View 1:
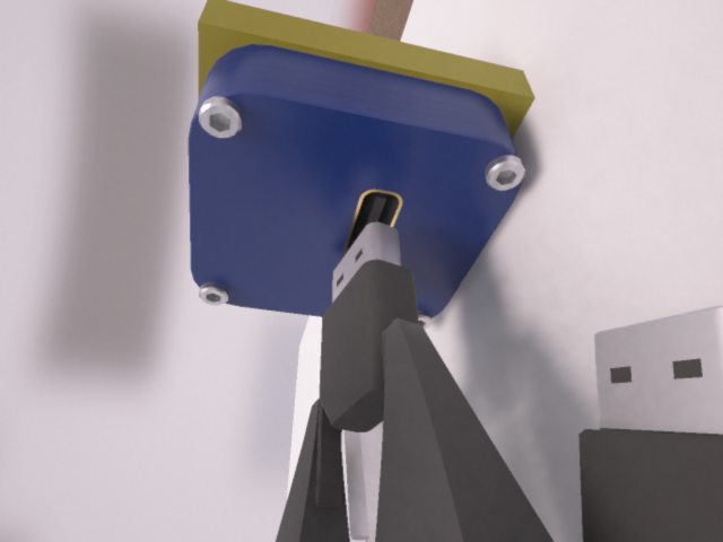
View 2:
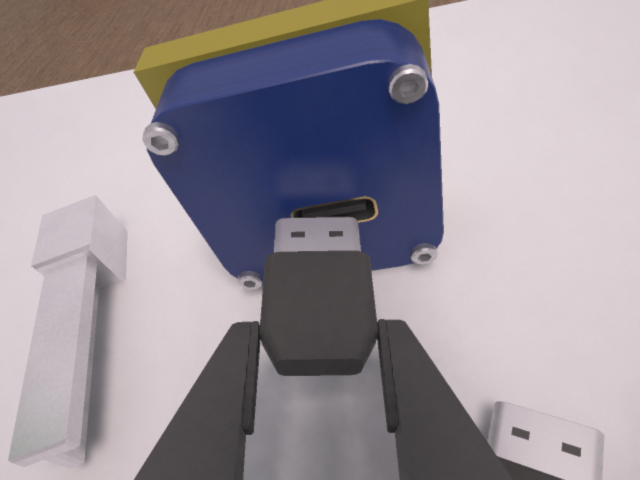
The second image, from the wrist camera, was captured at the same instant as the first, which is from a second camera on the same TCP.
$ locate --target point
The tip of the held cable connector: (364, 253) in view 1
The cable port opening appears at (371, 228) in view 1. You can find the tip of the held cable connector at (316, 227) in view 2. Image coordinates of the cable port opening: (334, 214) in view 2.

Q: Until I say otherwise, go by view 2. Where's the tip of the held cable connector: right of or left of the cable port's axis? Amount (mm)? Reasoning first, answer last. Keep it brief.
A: Tip at (316, 227), cable port at (334, 214)
Gap along the axis ≈ 3.5 mm
Pushed straight in, it lands at (316, 216)
Its miss has a component of 17.5 px left
Scale that way ≈ 4.21 px/mm
Offset = 17.5 / 4.21 = 4.2 mm
Answer: Left, 4.2 mm
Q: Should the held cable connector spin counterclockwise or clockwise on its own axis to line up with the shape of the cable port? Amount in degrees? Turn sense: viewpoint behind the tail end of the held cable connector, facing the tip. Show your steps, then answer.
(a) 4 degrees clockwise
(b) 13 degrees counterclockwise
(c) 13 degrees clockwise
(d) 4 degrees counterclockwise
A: Across its tip, its midline runs from (276, 227) to (357, 226)
Matched to the cable port, that would run from (277, 233) to (357, 220)
So it's rolled about 13° clockwise
Answer: b
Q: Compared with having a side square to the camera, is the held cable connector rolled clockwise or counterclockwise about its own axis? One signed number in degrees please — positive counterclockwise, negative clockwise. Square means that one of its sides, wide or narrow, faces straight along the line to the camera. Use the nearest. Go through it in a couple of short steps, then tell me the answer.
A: Across its tip, its midline runs from (276, 227) to (357, 226)
Square to the camera, that would run from (276, 227) to (357, 226)
So it's rolled about 0°
Answer: 0
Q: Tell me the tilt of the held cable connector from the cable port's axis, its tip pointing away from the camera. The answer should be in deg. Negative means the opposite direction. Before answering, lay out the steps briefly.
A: Tip at (316, 227)
30 mm back along its center line: (318, 345)
If it were straight, that would be at (318, 345)
The difference has a component of 0.0 px away from the camera
At about 2.43 px/mm, that's 0.0 / 2.43 = 0.0 mm
Its tail end leans asin(0.0 / 30) = 0° that way
Answer: 0
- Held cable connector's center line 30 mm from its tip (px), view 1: (367, 387)
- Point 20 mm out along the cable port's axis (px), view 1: (374, 308)
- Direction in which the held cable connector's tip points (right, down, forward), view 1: [-0.01, -0.77, 0.64]
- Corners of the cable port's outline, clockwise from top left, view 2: (290, 211), (372, 196), (376, 217), (299, 230)
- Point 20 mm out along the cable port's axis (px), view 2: (337, 284)
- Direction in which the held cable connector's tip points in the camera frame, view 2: [-0.01, -0.77, 0.64]
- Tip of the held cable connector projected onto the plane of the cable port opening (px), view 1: (363, 241)
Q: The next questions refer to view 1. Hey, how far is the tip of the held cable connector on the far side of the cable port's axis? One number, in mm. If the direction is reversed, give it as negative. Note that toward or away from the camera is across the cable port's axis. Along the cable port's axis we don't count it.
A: 3.8
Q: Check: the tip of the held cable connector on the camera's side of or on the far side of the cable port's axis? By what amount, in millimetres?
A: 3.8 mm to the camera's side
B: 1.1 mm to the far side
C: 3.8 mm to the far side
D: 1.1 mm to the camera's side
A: C
